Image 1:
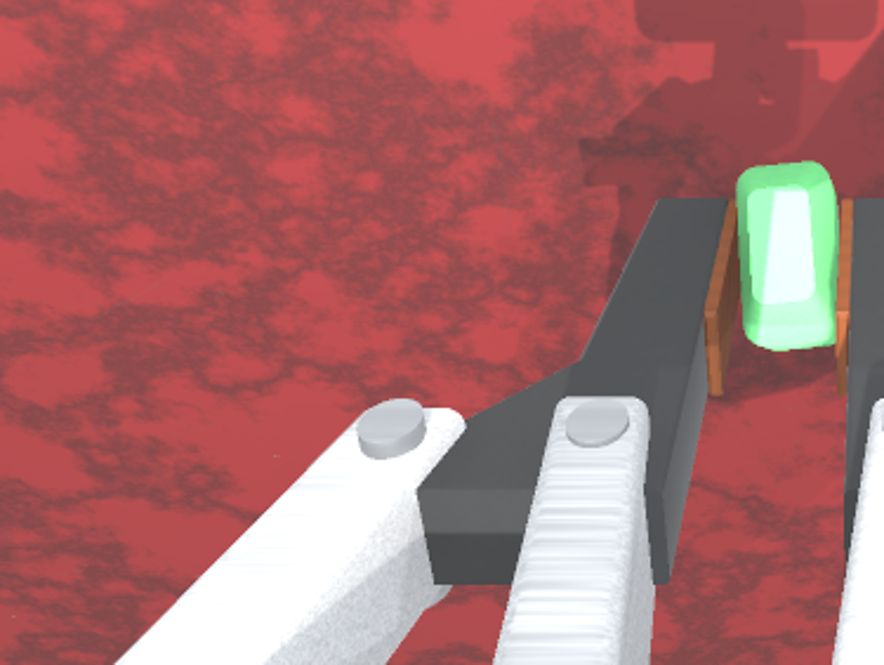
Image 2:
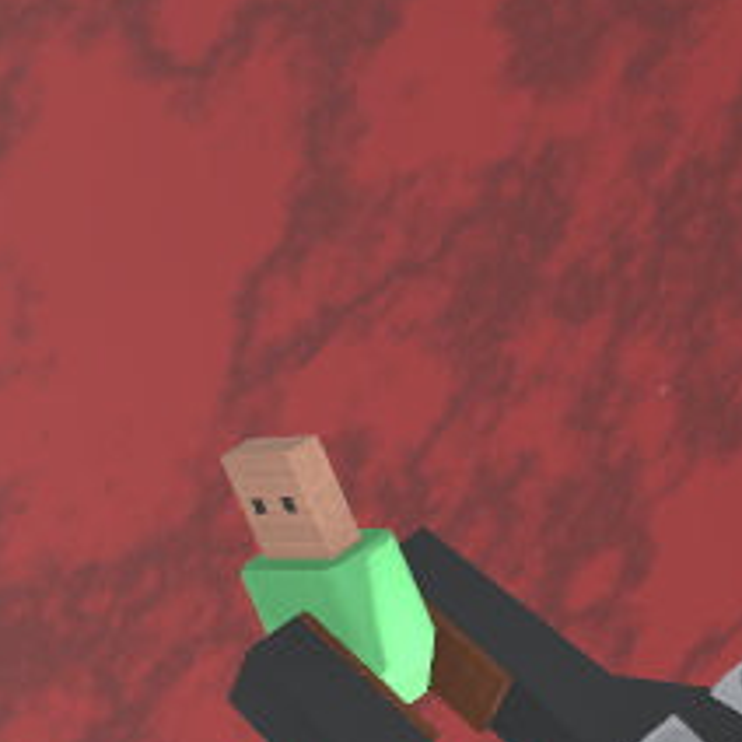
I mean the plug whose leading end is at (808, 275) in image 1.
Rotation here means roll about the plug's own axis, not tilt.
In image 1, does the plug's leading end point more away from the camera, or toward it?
Away
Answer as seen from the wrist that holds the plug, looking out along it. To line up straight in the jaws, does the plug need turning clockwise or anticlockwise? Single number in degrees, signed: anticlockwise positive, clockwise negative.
-5
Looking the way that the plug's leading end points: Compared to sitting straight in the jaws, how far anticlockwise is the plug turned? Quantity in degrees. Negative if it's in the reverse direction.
5
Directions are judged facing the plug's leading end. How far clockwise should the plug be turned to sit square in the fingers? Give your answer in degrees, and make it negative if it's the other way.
-5
